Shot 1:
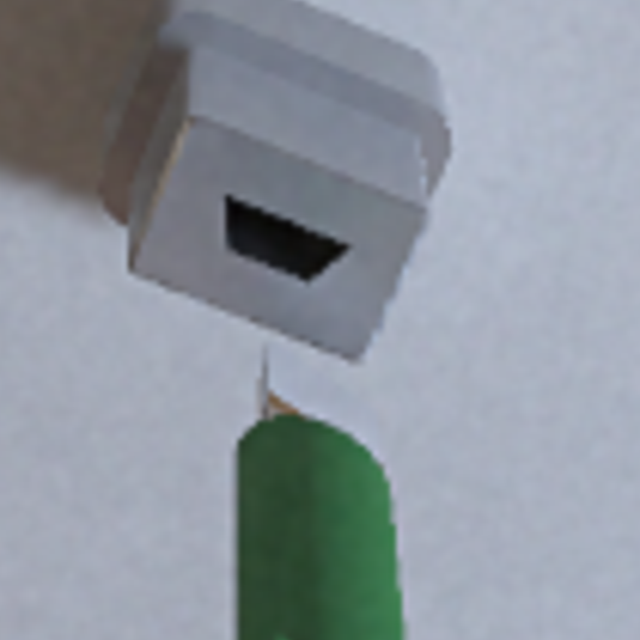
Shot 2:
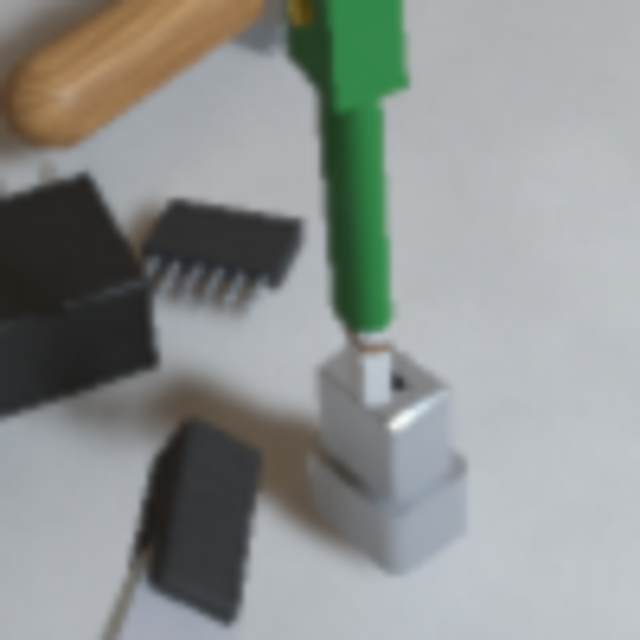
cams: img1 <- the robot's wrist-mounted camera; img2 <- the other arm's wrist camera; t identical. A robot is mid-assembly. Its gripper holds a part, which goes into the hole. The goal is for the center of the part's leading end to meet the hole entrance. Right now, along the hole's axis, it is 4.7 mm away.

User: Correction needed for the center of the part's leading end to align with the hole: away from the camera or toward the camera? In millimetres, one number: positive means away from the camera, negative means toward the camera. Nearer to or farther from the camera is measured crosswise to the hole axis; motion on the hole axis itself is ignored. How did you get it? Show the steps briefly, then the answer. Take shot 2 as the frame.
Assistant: Shot 2: tip at (366, 389), hole at (382, 375)
Shot 1: tip at (308, 391), hole at (278, 243)
Let g be the gap along the axis, d the offset away from shot 2's camera, and s the offset to the right in shot 2
s ≈ -2.0 mm
In shot 2 it looks -1.6 mm out along the axis: 0.72 g + 0.7 d = -1.6
In shot 1 it looks 8.4 mm out along the axis: 0.32 g - 0.85 d - 0.42 s = 8.4
Solving: g = 4.7 mm, d = -7.1 mm
Answer: 7.1
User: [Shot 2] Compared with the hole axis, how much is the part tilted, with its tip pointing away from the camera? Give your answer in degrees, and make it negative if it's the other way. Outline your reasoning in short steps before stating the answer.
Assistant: Tip at (366, 389)
50 mm back along its center line: (345, 57)
If it were straight, that would be at (347, 57)
The difference has a component of 0.2 px away from the camera
At about 5.32 px/mm, that's 0.2 / 5.32 = 0.0 mm
Its back end leans asin(0.0 / 50) = 0° that way
Answer: 0
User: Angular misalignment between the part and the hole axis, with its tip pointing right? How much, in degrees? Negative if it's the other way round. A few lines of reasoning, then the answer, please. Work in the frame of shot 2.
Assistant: Tip at (366, 389)
50 mm back along its center line: (345, 57)
If it were straight, that would be at (347, 57)
The difference has a component of 1.7 px left
At about 9.29 px/mm, that's 1.7 / 9.29 = 0.2 mm
Its back end leans asin(0.2 / 50) = 0° that way
Answer: 0
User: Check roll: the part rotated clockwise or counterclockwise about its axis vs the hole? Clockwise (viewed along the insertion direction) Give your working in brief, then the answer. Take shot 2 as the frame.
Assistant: Across its tip, its midline runs from (356, 393) to (376, 385)
Matched to the hole, that would run from (358, 395) to (375, 384)
So it's rolled about 13° clockwise
Answer: clockwise
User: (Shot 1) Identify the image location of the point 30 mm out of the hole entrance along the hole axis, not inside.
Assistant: (288, 441)
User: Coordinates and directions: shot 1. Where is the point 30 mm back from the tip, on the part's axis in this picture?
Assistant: (320, 610)
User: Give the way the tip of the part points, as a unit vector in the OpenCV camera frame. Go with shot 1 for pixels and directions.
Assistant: [-0.01, -0.52, 0.85]
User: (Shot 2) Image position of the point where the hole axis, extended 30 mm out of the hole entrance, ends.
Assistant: (373, 192)
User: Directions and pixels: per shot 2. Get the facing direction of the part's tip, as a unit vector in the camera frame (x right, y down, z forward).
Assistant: [0.00, 0.81, 0.59]
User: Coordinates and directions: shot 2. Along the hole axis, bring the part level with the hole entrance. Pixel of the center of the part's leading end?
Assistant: (368, 416)
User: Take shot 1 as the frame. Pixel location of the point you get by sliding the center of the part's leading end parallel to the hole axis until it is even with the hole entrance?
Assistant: (306, 362)
